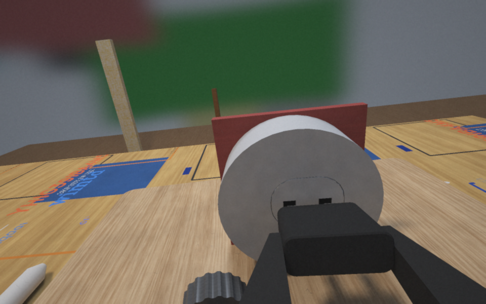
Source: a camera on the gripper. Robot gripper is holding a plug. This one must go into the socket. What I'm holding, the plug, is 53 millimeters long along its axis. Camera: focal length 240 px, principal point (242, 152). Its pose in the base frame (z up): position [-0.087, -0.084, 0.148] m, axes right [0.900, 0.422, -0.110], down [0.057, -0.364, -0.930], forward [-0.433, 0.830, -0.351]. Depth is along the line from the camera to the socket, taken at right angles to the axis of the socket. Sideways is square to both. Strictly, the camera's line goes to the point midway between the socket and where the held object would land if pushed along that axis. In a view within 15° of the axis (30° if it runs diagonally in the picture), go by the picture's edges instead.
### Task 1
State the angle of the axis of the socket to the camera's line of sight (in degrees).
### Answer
35 degrees
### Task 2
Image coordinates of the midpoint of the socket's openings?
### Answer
(307, 203)
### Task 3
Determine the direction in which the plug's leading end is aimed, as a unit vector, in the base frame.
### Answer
[-0.37, 0.90, -0.23]
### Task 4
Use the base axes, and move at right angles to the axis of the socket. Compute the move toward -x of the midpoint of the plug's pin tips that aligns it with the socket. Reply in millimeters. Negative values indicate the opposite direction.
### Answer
1
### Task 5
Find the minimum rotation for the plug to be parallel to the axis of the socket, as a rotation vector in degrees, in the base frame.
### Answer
[13, 5, 1]
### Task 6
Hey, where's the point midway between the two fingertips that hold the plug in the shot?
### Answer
(327, 237)
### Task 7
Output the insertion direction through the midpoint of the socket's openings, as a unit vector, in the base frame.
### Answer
[-0.39, 0.92, 0.00]
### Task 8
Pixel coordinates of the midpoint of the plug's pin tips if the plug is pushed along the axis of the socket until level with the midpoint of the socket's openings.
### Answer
(309, 204)
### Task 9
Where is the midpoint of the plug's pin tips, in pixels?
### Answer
(310, 207)
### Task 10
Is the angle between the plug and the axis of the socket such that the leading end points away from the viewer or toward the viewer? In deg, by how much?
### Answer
away, 13 degrees
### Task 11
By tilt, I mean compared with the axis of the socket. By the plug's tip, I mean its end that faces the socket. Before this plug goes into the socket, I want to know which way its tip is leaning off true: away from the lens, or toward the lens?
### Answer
Away from the lens
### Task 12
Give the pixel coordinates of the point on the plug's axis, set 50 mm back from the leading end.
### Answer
(336, 251)
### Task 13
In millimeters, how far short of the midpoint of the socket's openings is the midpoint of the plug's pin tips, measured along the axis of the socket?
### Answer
4 mm
